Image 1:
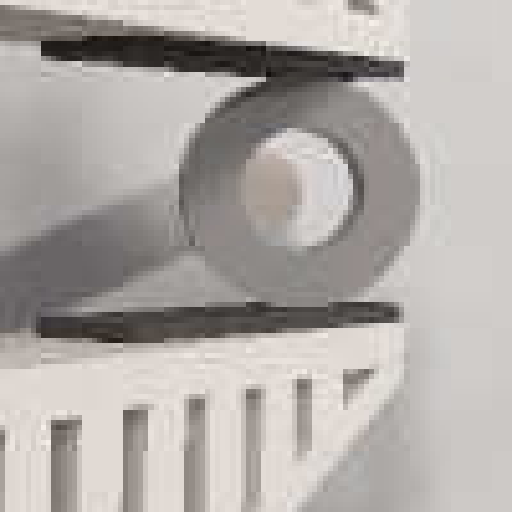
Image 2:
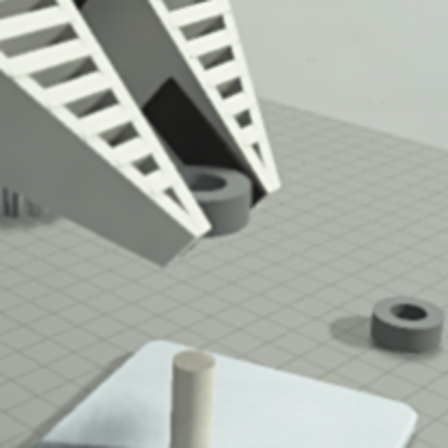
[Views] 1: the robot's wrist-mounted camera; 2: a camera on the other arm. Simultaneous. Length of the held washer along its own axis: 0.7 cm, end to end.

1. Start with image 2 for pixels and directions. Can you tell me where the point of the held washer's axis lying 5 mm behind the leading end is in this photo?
[200, 193]
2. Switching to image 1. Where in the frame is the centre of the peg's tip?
[259, 192]
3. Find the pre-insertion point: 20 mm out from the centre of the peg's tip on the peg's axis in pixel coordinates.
[285, 195]
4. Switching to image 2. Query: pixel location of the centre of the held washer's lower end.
[199, 219]
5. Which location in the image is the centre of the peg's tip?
[194, 360]
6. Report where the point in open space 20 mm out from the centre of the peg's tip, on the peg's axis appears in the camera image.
[198, 264]
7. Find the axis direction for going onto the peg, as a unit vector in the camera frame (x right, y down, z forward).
[-0.03, 0.90, 0.42]
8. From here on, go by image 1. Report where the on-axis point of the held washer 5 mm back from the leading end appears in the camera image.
[300, 190]
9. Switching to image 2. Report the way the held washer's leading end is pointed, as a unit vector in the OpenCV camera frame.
[-0.01, 0.91, 0.42]
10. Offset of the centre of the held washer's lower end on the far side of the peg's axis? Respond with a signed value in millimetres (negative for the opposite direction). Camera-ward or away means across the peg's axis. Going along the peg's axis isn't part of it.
1
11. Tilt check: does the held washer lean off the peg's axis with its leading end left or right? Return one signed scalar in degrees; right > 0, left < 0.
0.8
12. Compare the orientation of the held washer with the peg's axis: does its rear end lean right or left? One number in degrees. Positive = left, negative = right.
0.8
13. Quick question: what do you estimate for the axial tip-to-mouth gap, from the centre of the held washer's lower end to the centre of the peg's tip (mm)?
29 mm
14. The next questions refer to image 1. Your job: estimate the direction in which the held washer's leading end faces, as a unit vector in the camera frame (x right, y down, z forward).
[-0.30, 0.00, 0.95]
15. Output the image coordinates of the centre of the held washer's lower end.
[293, 189]
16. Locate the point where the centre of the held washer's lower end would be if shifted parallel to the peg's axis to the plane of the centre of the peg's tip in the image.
[254, 187]
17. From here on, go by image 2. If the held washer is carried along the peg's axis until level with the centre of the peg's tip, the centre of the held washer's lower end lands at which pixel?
[193, 358]
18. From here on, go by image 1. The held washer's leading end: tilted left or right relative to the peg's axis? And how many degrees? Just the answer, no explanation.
right, 0.7°
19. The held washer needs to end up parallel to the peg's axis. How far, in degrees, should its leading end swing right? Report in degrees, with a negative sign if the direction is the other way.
-0.7
